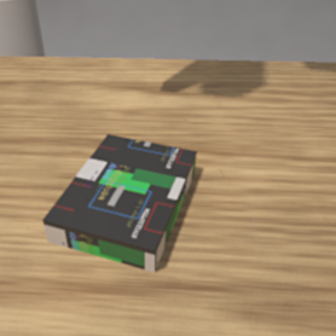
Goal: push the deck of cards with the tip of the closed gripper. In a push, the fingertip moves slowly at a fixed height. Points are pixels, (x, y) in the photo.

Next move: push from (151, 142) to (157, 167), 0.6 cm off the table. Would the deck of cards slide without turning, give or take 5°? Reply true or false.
false
